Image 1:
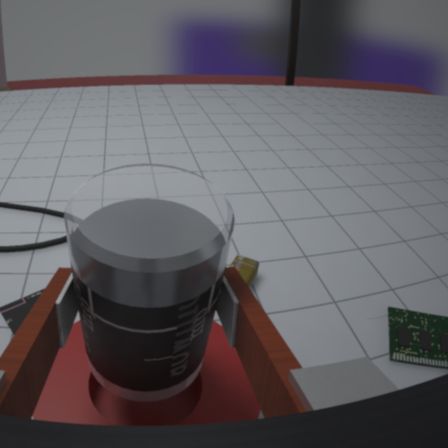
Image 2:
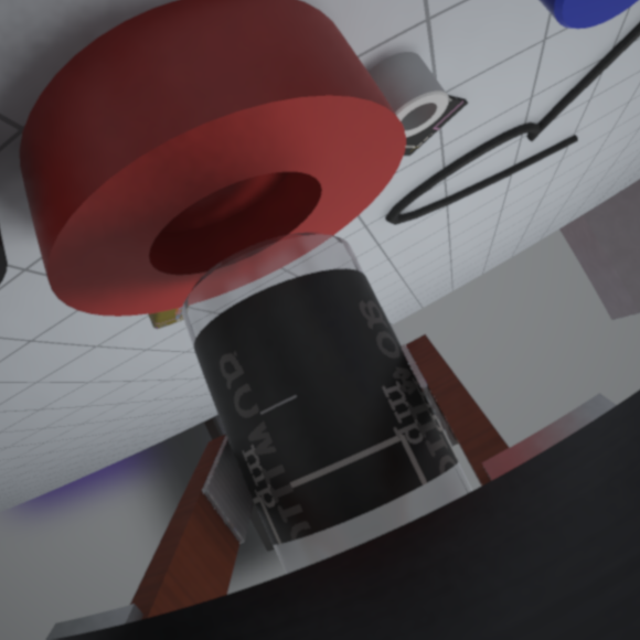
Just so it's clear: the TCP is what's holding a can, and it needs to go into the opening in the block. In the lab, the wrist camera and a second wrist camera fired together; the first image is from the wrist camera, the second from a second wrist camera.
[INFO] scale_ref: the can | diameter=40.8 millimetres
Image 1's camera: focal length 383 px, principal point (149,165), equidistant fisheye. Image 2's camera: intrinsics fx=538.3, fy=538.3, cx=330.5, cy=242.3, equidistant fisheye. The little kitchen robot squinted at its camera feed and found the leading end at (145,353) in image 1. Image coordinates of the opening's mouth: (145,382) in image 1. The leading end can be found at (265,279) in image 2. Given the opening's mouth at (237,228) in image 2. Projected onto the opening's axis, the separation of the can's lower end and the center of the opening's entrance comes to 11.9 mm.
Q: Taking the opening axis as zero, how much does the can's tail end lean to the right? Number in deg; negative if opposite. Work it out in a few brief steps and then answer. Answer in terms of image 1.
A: Leading end at (145,353)
50 mm back along its center line: (148,255)
If it were straight, that would be at (144,242)
The difference has a component of 4.0 px to the right
At about 3.72 px/mm, that's 4.0 / 3.72 = 1.1 mm
Its tail end leans asin(1.1 / 50) = 1° that way, so its leading end points to the left
Answer: 1
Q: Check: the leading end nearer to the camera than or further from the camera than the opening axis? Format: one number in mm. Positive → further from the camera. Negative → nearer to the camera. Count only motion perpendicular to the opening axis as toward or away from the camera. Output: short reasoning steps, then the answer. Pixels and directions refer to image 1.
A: Image 1: leading end at (145,353), opening at (145,382)
Image 2: leading end at (265,279), opening at (237,228)
Let g be the gap along the axis, d the offset away from image 1's camera, and s the offset to the right in image 1
s ≈ 0.1 mm
In image 1 it looks 10.9 mm out along the axis: 0.54 g + 0.84 d = 10.9
In image 2 it looks 13.0 mm out along the axis: 0.92 g + 0.38 d + 0.07 s = 13.0
Solving: g = 11.9 mm, d = 5.3 mm
Answer: 5.3
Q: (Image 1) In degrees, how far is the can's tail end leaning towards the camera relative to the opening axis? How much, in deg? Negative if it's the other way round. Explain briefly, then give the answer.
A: Leading end at (145,353)
50 mm back along its center line: (148,255)
If it were straight, that would be at (144,242)
The difference has a component of 12.1 px nearer to the camera
At about 2.24 px/mm, that's 12.1 / 2.24 = 5.4 mm
Its tail end leans asin(5.4 / 50) = 6° that way, so its leading end points further from the camera
Answer: 6
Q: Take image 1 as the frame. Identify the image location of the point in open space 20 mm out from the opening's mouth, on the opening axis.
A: (144,351)
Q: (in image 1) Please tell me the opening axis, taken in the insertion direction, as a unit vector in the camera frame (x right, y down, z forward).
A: [0.00, 0.91, 0.42]
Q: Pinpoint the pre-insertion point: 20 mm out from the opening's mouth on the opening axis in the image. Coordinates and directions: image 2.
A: (274,307)
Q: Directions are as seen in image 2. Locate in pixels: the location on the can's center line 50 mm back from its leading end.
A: (358,488)
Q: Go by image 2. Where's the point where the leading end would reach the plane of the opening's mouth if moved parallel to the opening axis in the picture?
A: (244,234)
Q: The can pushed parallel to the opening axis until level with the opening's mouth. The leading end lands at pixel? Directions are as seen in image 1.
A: (145,371)
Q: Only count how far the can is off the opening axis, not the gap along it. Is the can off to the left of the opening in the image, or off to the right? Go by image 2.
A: It's off to the right.
